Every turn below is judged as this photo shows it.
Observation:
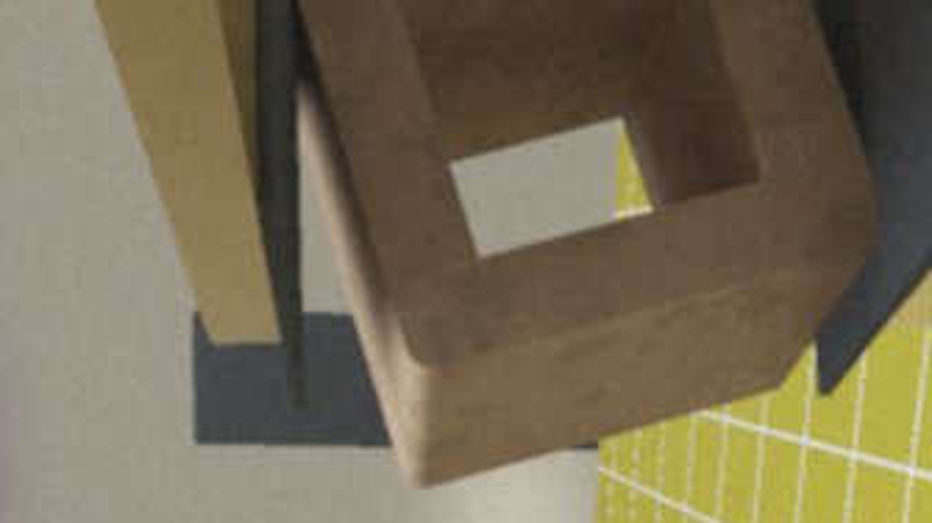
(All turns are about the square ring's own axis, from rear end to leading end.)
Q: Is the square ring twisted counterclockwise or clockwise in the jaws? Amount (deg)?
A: 15° counterclockwise
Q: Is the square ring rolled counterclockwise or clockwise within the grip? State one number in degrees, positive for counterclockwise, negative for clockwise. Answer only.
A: 15
